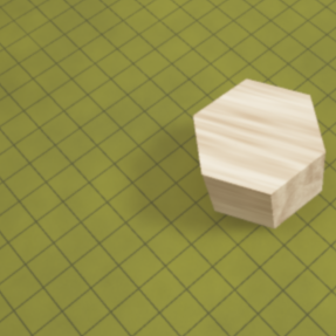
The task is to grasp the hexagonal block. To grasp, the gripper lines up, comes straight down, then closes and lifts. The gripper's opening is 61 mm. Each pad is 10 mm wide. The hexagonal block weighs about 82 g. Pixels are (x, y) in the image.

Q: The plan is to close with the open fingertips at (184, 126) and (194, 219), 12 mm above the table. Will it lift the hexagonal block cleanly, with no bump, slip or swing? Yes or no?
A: No
